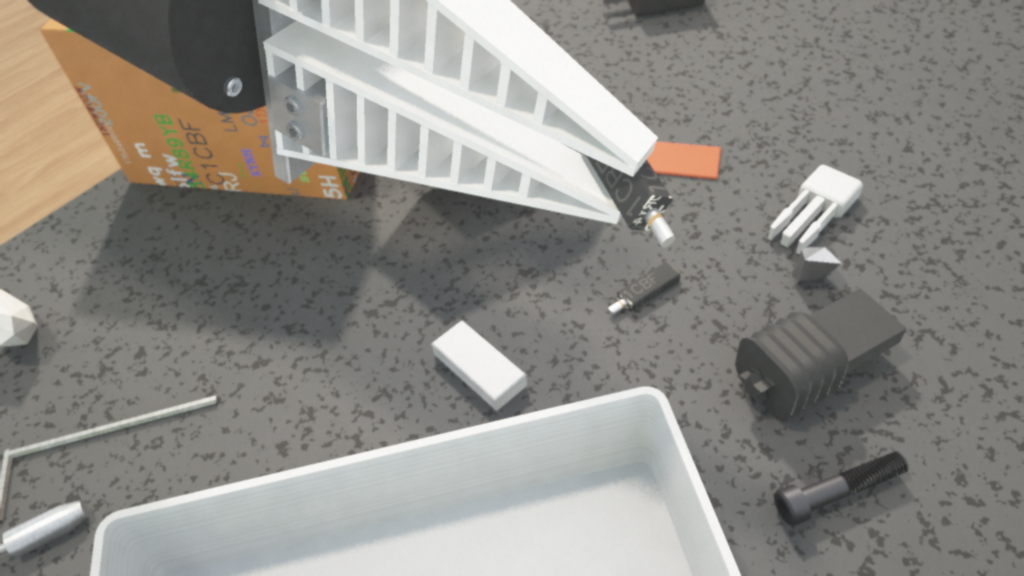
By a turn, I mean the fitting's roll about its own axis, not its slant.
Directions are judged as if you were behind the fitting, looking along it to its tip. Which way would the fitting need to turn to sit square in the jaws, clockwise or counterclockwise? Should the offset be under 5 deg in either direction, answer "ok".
Clockwise
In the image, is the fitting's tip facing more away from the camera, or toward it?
Toward
